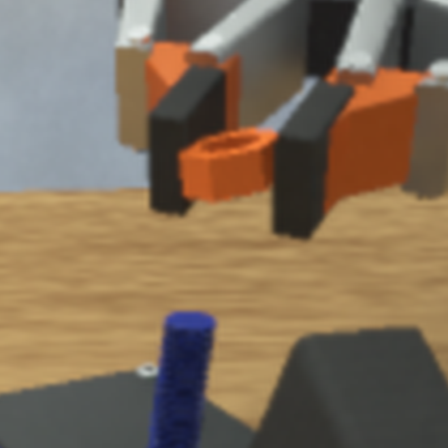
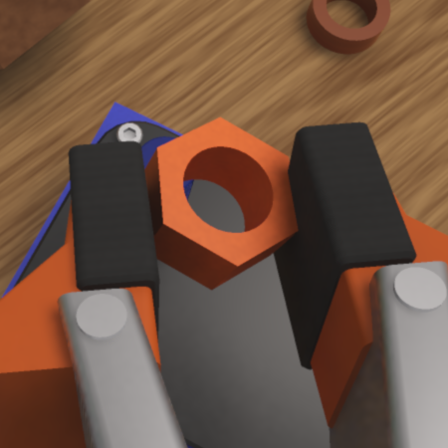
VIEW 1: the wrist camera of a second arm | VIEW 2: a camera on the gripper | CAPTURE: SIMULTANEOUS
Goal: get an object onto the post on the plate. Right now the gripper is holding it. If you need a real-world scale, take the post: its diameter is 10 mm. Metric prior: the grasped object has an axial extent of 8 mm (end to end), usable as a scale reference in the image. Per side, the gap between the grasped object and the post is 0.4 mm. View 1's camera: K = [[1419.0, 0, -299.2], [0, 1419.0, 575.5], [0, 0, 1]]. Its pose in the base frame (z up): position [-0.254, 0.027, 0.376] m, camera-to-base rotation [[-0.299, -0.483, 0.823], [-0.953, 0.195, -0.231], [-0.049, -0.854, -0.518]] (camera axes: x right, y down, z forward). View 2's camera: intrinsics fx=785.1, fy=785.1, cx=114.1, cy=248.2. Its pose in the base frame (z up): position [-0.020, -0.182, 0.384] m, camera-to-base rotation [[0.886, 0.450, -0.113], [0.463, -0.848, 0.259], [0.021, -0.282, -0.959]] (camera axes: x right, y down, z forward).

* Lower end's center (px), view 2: [203, 219]
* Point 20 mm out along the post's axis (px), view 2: [178, 105]
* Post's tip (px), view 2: [165, 164]
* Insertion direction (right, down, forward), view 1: [0.05, 0.85, 0.52]
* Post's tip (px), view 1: [190, 319]
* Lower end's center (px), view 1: [234, 187]
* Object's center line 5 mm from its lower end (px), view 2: [217, 201]
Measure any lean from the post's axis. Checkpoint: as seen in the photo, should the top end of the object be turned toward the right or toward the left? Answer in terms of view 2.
left
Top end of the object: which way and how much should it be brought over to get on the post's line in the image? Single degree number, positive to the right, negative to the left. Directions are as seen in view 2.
-10°
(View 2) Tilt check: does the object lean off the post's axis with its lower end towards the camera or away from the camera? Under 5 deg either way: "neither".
Towards
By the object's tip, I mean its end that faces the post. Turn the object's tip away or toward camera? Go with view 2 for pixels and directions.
away
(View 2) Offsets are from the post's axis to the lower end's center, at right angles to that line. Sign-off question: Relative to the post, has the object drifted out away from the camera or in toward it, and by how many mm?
In toward the camera, 14.6 mm
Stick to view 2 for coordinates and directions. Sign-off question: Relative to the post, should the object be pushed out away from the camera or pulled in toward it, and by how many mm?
Out away from the camera, 14.6 mm
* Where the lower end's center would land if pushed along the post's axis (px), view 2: [184, 265]
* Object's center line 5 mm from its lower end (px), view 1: [232, 161]
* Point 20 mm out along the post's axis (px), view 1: [204, 217]
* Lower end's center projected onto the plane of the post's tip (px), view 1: [219, 293]
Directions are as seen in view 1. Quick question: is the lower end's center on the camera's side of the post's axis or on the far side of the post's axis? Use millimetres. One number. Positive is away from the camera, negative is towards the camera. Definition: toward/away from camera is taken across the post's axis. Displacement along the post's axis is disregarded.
15.5
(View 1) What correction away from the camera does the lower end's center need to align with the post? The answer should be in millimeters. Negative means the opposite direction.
-15.5
